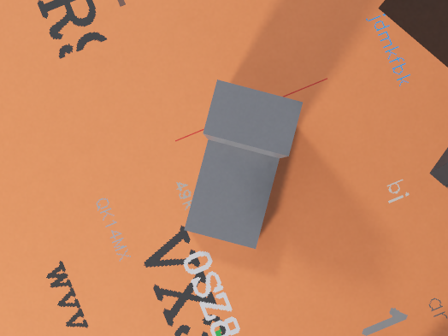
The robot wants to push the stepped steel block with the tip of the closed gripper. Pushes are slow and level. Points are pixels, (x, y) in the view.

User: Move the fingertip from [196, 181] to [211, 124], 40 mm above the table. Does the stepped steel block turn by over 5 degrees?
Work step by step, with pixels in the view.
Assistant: In the view, it goes mostly up.
The center of mass is at [244, 148].
The push's line passes left of the center of mass.
Pushing up, left of the center of mass, turns it clockwise.
Answer: Yes.
